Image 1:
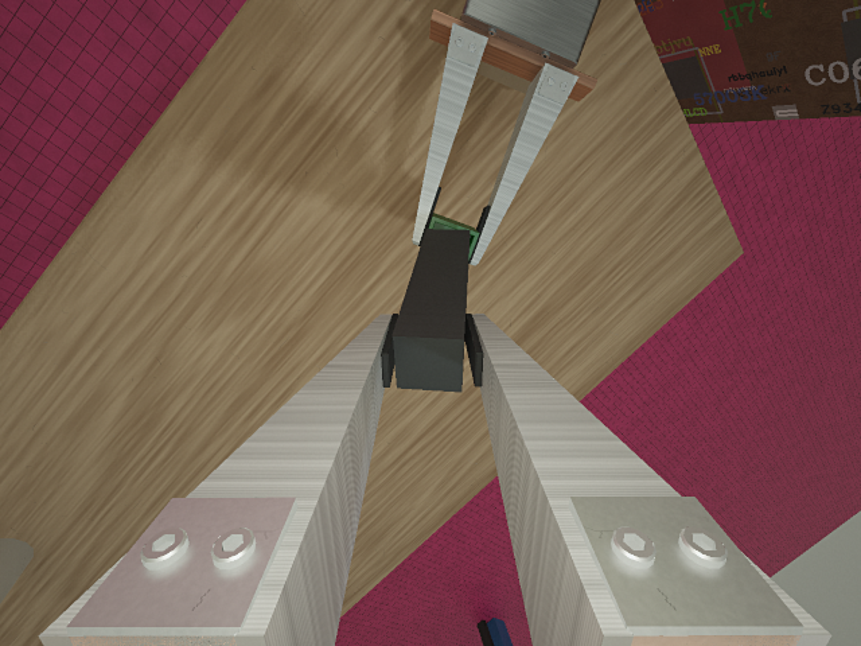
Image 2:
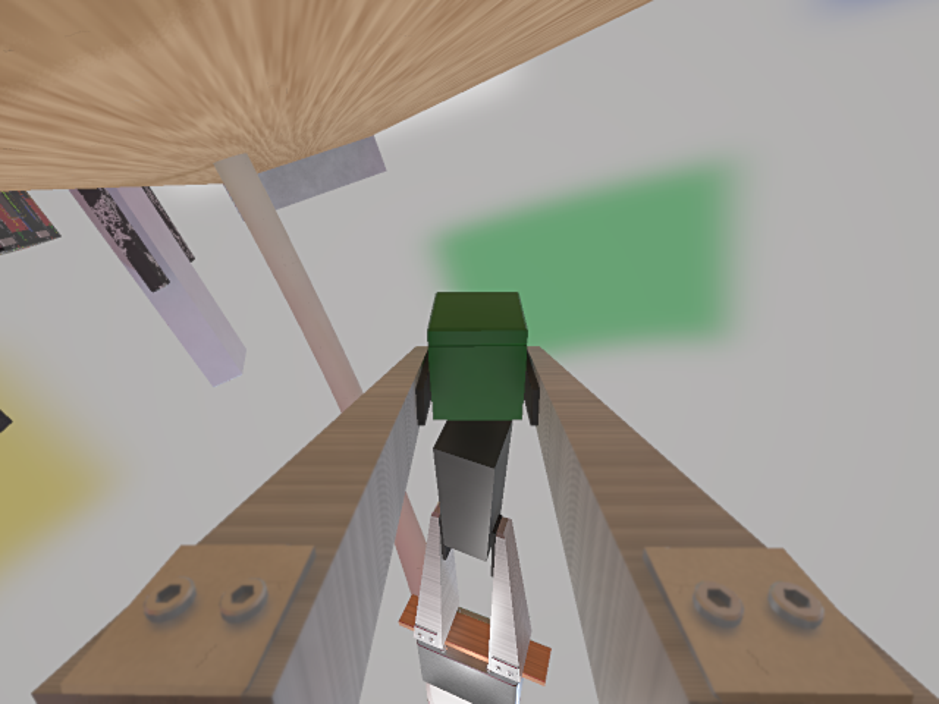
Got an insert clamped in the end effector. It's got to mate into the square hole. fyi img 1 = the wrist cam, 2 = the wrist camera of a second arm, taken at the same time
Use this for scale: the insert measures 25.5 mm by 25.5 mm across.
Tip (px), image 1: (447, 250)
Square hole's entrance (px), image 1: (447, 248)
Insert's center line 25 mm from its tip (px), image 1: (444, 268)
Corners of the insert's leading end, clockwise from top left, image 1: (426, 228), (470, 229), (468, 270), (427, 268)
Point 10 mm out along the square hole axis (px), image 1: (448, 251)
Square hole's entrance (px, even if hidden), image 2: (477, 393)
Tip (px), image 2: (474, 432)
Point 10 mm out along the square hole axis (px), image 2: (477, 414)
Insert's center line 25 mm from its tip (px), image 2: (473, 463)
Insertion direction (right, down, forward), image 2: [-0.01, -0.87, -0.50]
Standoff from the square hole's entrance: 17.7 mm
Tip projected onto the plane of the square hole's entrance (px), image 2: (474, 396)
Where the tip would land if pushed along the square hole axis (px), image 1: (446, 245)
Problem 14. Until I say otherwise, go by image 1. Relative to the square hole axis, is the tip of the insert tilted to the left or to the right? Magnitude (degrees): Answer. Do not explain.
6° right
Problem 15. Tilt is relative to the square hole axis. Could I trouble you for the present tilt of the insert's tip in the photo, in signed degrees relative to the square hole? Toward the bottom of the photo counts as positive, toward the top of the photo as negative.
-14°
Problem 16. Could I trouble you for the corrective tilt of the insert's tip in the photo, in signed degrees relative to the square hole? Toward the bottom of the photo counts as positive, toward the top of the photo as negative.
+14°
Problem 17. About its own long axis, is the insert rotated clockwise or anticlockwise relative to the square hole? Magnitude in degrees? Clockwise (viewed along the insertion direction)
20° anticlockwise
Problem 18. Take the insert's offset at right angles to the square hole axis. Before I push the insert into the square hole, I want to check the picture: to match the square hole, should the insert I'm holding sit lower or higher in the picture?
lower
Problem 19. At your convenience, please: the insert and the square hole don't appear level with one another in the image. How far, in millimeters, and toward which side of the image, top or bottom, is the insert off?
Toward the top, 2.1 mm
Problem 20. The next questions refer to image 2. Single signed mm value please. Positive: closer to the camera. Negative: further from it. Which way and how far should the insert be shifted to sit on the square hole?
-1.7
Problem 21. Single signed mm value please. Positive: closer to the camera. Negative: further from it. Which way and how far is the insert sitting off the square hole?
1.7
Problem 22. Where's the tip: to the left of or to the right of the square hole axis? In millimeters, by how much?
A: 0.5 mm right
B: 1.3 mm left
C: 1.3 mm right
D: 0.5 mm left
B
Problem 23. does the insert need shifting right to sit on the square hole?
yes
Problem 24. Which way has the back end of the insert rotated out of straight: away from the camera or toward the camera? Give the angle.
Away from the camera, 16°
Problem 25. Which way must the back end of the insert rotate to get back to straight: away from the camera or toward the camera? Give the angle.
Toward the camera, 16°
